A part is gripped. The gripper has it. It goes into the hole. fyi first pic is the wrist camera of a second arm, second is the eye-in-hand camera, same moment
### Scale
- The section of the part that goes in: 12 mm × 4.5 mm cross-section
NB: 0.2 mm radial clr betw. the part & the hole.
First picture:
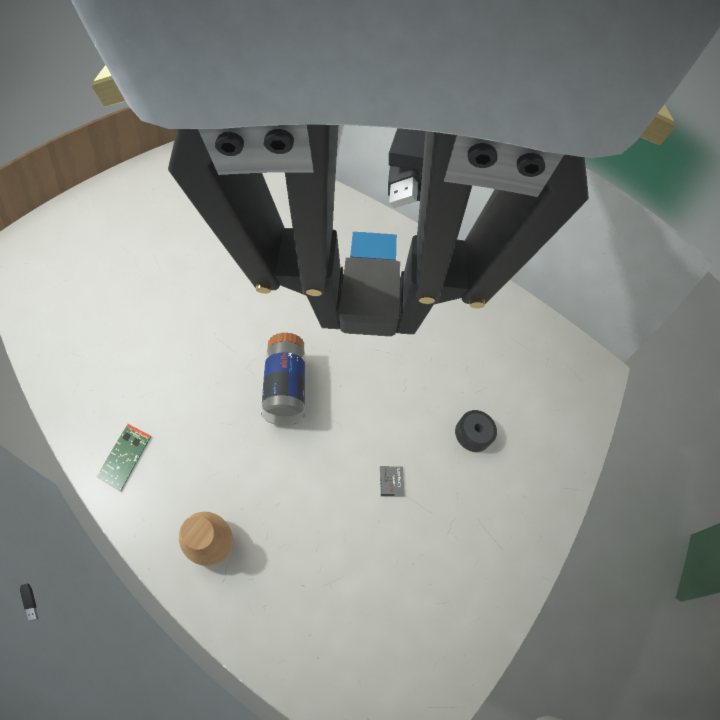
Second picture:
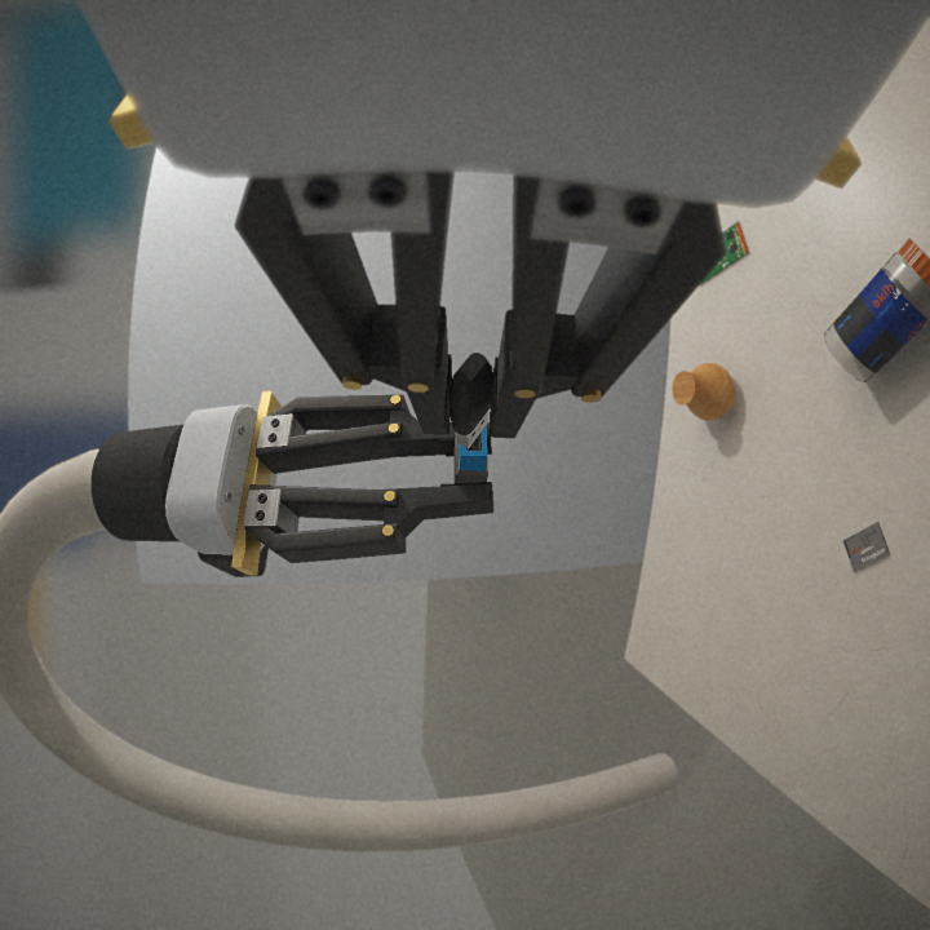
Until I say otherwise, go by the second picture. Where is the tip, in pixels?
[473, 432]
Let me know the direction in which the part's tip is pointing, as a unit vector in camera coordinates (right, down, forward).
[0.02, 0.39, 0.92]
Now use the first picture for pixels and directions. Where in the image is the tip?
[402, 202]
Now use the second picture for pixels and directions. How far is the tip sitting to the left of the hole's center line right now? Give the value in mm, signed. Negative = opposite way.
0
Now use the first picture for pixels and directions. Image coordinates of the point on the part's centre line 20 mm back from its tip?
[405, 171]
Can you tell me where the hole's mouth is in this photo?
[374, 240]
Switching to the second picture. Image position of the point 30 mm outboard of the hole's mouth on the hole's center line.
[479, 391]
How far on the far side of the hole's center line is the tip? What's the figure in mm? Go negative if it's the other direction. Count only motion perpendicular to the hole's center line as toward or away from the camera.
-12
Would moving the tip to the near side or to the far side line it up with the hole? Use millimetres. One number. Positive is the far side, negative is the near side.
12
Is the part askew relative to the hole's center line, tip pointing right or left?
right
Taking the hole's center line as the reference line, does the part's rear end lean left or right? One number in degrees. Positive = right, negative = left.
-5
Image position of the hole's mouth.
[473, 435]
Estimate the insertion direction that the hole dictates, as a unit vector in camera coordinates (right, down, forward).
[-0.06, 0.42, 0.91]
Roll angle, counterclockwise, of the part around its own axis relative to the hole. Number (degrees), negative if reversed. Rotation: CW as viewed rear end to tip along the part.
-35
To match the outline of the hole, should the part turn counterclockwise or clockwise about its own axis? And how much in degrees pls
counterclockwise, 35°
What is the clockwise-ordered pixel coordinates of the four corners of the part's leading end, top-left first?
[477, 416], [488, 422], [468, 449], [457, 442]
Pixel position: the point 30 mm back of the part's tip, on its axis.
[470, 383]
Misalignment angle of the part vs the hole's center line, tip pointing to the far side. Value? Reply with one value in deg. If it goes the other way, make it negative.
3
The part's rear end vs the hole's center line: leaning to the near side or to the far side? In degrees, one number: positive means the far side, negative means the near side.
-3
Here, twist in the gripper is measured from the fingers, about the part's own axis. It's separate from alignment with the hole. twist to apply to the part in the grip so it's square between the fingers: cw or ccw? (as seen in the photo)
ccw
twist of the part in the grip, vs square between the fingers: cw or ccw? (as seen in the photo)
cw
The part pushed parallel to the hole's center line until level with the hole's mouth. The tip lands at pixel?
[469, 461]
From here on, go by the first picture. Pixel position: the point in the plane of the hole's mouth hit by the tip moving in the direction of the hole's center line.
[402, 240]
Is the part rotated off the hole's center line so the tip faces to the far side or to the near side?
far side
